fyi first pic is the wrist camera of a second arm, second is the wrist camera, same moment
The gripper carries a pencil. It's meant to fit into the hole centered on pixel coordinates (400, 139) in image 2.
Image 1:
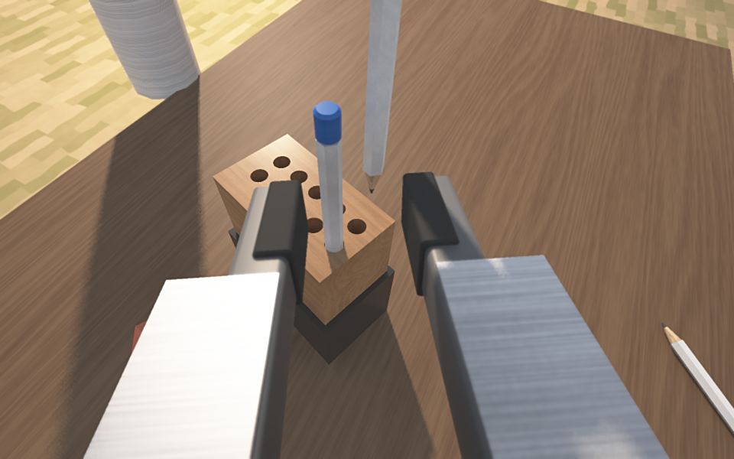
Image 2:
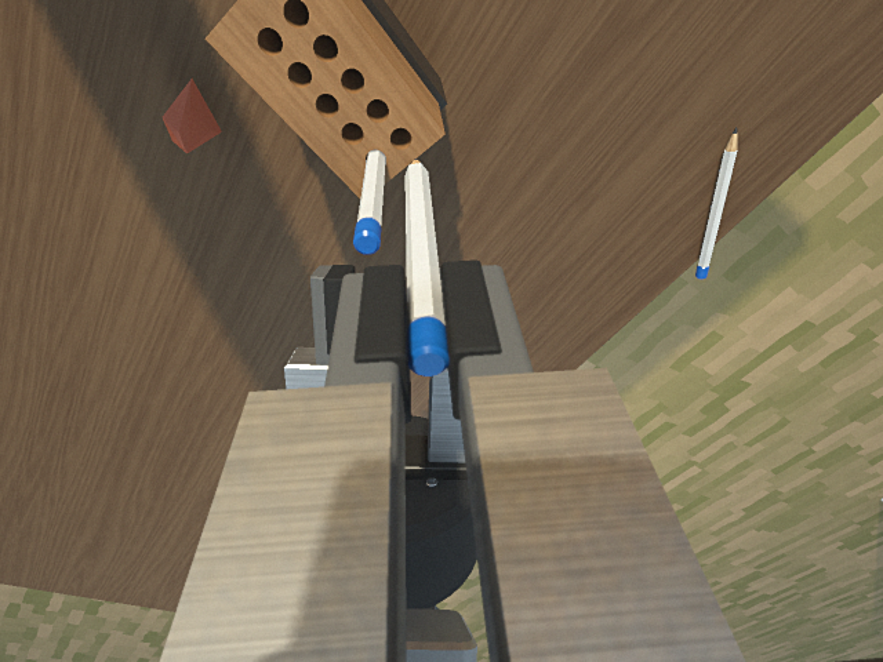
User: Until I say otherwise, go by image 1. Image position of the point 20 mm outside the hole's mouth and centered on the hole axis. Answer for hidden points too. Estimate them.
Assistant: [357, 197]
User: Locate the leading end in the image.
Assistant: [371, 192]
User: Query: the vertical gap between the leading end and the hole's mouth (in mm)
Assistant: 22.7 mm
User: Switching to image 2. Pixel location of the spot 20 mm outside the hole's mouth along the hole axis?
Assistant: [400, 156]
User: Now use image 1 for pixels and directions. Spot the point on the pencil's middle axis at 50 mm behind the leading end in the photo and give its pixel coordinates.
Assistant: [380, 80]
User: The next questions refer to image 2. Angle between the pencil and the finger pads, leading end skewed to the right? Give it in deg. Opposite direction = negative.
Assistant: 0
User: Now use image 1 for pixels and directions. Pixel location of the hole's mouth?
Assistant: [356, 226]
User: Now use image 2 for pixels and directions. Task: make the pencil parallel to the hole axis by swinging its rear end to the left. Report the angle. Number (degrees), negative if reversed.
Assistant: 0
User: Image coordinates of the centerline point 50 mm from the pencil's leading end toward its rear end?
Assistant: [419, 222]
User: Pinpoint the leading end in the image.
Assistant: [415, 159]
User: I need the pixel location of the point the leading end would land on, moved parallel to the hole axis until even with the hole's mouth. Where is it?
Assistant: [414, 139]
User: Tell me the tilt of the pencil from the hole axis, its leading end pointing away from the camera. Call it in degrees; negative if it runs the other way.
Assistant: 0
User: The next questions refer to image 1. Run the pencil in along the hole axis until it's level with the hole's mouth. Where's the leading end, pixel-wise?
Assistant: [368, 226]
